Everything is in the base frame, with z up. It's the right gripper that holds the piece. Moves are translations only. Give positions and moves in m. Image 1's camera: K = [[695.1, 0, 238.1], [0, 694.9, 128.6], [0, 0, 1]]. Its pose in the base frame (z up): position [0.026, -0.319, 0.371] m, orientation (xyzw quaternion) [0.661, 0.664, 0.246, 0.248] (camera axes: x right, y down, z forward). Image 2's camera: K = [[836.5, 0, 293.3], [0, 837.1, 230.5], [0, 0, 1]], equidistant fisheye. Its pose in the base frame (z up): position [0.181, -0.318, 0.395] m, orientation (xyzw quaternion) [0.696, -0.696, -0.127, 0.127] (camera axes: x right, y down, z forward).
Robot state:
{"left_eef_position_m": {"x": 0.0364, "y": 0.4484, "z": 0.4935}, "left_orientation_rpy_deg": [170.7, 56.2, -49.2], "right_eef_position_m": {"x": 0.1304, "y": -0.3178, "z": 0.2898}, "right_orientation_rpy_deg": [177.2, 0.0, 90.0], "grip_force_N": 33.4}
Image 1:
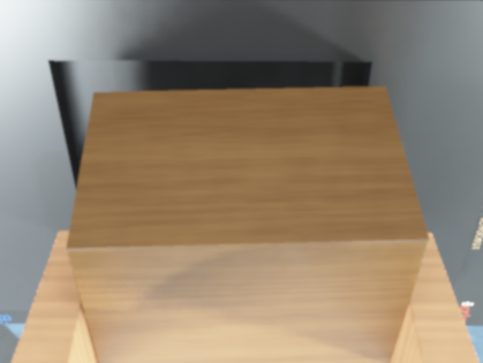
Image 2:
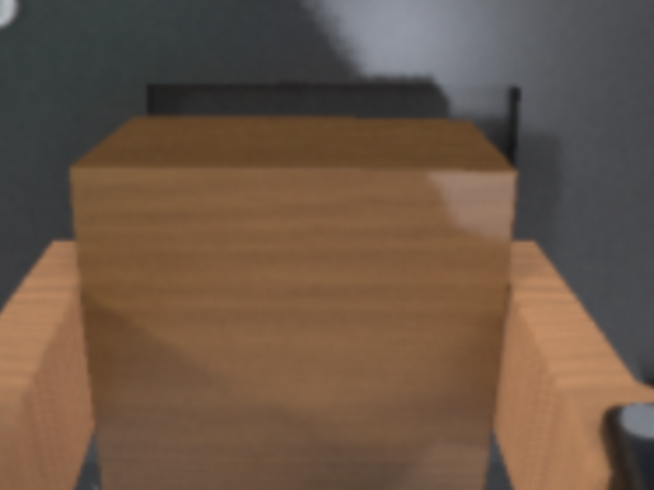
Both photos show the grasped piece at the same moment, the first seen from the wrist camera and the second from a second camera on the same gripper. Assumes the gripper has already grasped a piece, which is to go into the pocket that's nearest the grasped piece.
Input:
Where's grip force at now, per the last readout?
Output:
33.4 N

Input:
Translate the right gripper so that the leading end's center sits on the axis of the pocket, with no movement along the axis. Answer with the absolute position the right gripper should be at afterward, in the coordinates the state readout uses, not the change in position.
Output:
{"x": 0.1317, "y": -0.3233, "z": 0.2898}

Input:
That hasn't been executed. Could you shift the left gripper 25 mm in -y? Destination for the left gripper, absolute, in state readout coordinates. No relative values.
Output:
{"x": 0.0364, "y": 0.4234, "z": 0.4935}
